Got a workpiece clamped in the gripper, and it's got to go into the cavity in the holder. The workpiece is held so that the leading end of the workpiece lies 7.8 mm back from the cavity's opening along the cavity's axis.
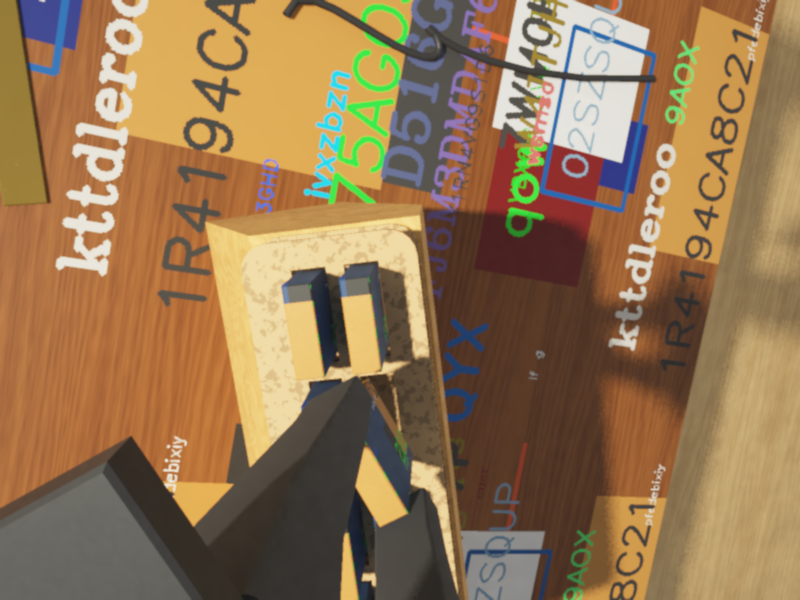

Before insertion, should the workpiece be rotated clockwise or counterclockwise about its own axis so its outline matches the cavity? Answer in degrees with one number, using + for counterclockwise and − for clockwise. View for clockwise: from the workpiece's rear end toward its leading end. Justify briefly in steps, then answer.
Across its leading end, its midline runs from [367, 428] to [391, 416]
Matched to the cavity, that would run from [365, 423] to [392, 421]
So it's rolled about 22° counterclockwise
So: -22
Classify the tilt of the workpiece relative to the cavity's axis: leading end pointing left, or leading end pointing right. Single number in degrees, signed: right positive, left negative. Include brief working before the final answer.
Leading end at [379, 422]
30 mm back along its center line: [369, 468]
If it were straight, that would be at [369, 469]
The difference has a component of 0.5 px left
At about 4.12 px/mm, that's 0.5 / 4.12 = 0.1 mm
Its rear end leans asin(0.1 / 30) = 0° that way
So: 0
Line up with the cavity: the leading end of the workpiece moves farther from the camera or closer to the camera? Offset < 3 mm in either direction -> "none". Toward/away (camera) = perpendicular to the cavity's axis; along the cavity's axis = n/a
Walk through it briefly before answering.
Leading end at [379, 422], cavity at [382, 419]
Gap along the axis ≈ 7.8 mm
Pushed straight in, it lands at [381, 412]
Its miss has a component of 6.8 px closer to the camera
Scale that way ≈ 3.16 px/mm
Offset = 6.8 / 3.16 = 2.2 mm
So: none
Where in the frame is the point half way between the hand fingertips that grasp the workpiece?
[373, 457]
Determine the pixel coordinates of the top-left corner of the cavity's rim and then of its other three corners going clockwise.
[359, 376], [393, 372], [405, 461], [371, 464]
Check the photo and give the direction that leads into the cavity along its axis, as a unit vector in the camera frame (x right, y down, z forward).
[0.05, -0.21, 0.98]
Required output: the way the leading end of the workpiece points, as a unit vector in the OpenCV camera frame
[0.05, -0.19, 0.98]
